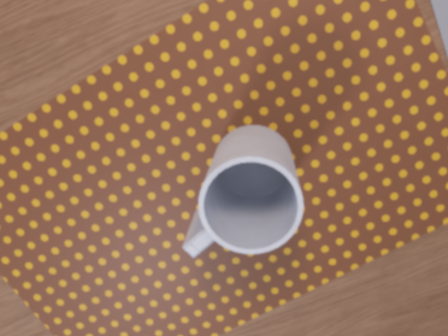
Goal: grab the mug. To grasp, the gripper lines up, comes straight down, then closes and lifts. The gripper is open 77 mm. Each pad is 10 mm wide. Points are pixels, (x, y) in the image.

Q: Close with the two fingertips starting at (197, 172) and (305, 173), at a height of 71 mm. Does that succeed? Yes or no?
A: Yes
